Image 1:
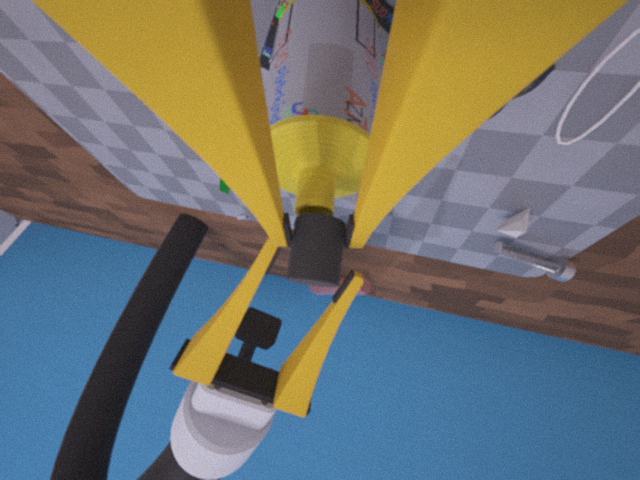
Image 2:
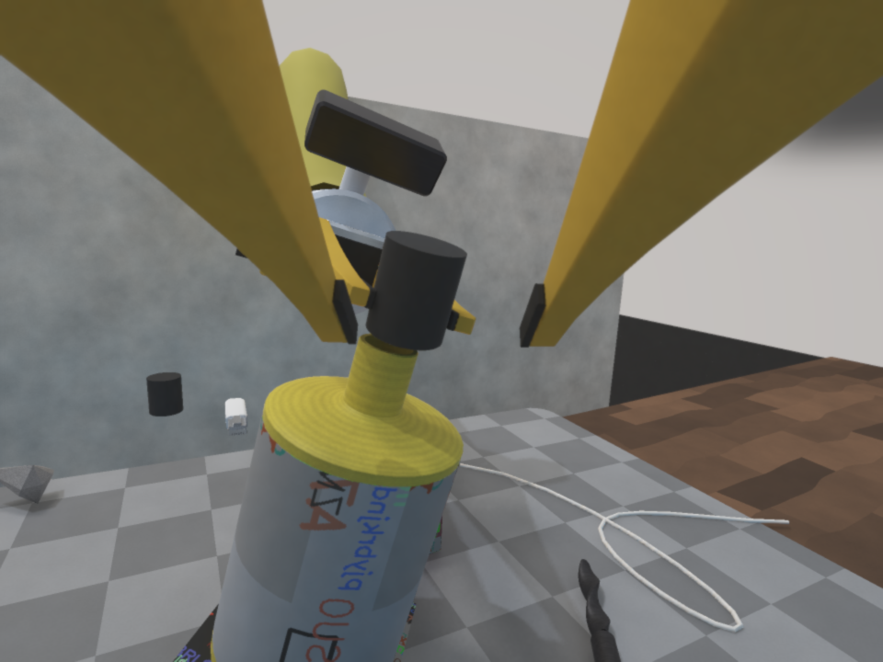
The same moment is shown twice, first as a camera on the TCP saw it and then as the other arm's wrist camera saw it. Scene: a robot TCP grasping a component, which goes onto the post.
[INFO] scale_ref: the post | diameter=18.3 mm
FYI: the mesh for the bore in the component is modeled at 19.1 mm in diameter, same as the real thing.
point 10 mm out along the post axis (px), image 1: (312, 233)
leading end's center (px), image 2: (404, 333)
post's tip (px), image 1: (313, 213)
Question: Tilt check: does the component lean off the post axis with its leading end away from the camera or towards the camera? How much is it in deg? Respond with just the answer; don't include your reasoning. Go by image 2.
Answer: away, 6.4°
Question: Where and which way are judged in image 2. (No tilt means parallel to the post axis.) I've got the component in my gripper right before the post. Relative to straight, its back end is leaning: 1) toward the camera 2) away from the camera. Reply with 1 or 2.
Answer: 1
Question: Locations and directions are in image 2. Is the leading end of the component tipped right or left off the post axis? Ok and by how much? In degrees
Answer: right, 1.7°
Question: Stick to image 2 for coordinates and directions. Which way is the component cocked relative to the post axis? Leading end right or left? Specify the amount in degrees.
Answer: right, 1.7°
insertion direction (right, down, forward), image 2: [-0.28, 0.93, 0.23]
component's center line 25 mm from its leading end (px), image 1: (313, 276)
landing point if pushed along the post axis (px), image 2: (400, 346)
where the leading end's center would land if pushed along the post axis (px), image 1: (321, 214)
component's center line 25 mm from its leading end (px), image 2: (424, 253)
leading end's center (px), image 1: (320, 222)
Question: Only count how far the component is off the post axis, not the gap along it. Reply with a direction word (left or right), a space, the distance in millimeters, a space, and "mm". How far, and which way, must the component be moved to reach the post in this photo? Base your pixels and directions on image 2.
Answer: left 3 mm
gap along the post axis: 4 mm
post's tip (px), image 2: (389, 344)
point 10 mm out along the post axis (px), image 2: (398, 312)
